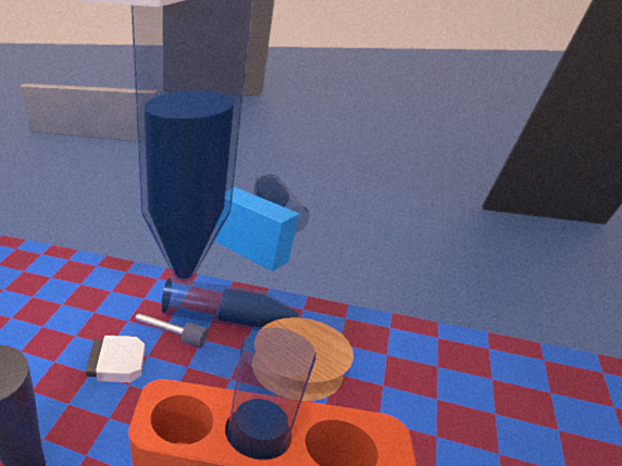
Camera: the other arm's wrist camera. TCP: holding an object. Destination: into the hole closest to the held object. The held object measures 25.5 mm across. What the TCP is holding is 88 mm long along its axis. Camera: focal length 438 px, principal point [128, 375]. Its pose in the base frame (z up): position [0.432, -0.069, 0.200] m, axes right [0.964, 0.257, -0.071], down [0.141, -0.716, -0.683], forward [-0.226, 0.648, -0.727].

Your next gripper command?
It's lined up and straight, so push it straight in.

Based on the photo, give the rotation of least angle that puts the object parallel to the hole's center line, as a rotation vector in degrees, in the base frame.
[0, 0, 0]

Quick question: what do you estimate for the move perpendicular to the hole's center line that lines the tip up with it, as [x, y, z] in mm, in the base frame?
[0.5, 0.9, 0.0]

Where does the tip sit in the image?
[183, 276]

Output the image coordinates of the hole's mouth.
[181, 418]

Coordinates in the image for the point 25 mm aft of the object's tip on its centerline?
[185, 201]

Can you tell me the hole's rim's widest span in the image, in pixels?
63

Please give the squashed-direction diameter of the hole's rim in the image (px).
50

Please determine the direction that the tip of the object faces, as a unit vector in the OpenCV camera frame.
[0.07, 0.68, 0.73]

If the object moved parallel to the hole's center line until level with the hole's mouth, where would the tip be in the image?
[180, 420]

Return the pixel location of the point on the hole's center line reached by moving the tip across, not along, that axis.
[186, 274]

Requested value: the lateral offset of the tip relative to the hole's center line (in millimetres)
1.1
